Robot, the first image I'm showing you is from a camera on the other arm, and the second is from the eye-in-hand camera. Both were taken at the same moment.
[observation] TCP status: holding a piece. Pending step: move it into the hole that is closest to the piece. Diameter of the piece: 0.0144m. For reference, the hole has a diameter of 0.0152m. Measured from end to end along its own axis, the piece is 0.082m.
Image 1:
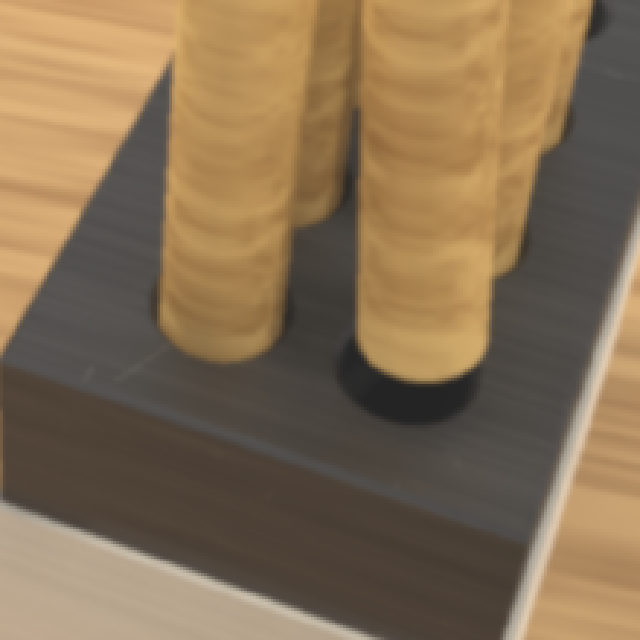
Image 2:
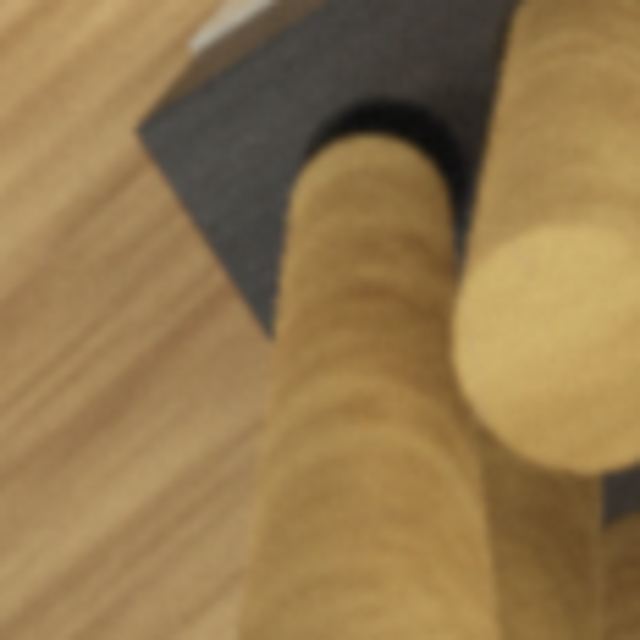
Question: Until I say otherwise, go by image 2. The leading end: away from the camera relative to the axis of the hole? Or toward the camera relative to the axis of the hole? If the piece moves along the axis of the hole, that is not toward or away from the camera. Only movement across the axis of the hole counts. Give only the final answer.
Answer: Away
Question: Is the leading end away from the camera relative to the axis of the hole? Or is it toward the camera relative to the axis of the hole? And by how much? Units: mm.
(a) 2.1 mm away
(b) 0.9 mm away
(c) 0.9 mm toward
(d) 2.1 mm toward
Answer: b
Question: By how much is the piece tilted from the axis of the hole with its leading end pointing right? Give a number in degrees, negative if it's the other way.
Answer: -7.7
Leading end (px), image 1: x=421, y=334
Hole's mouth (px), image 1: x=406, y=365
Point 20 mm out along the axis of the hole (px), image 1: x=427, y=250
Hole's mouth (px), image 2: x=387, y=184
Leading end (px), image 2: x=370, y=216
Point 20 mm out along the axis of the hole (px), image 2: x=355, y=276
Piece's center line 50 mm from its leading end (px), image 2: x=368, y=551
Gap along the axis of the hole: 6.0 mm
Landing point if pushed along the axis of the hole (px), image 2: x=379, y=190
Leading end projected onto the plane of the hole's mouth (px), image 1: x=415, y=368
